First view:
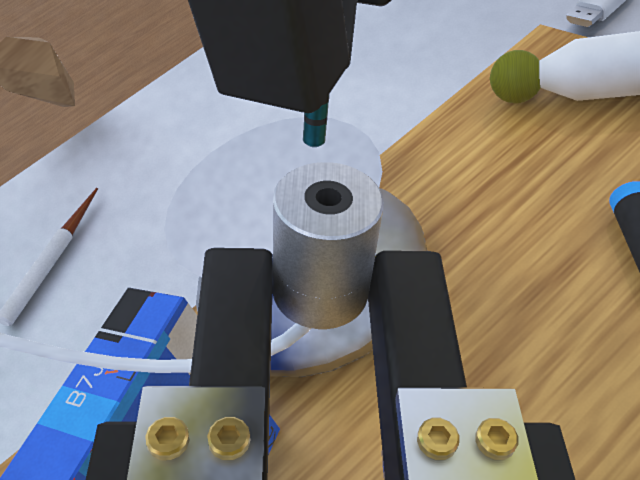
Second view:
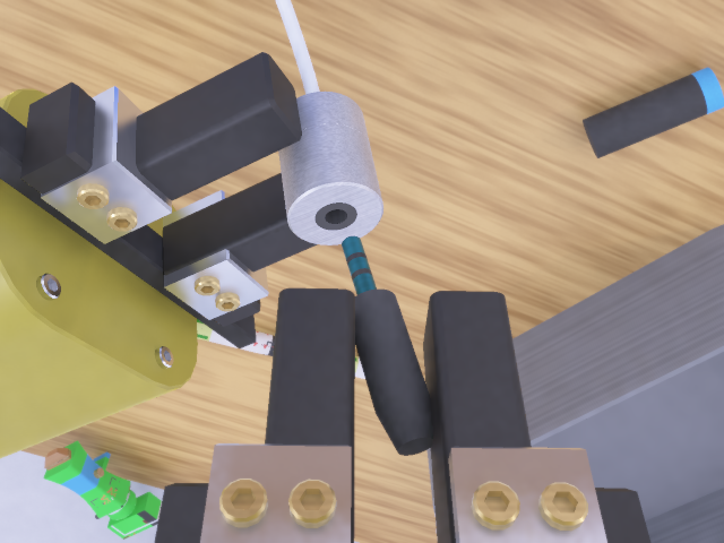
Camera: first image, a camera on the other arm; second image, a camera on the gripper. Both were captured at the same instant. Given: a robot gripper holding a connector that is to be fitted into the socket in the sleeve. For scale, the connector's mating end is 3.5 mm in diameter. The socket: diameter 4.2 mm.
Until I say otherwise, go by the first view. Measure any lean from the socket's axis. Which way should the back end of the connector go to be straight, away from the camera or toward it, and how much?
Toward the camera, 6 degrees.
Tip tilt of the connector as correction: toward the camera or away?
As correction, the tip should be tilted 6° away from the camera.
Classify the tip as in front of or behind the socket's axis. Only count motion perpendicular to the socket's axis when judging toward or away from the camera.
Behind
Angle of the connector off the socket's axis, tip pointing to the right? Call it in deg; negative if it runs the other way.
-1
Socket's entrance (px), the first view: x=328, y=197
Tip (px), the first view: x=313, y=143
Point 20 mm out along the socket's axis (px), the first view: x=337, y=93
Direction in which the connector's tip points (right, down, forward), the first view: [-0.07, 0.74, 0.66]
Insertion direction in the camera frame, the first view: [-0.05, 0.68, 0.73]
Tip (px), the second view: x=350, y=240
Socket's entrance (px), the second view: x=336, y=216
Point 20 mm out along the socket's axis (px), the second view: x=352, y=307
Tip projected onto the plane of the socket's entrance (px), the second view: x=343, y=202
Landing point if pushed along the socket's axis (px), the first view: x=311, y=184
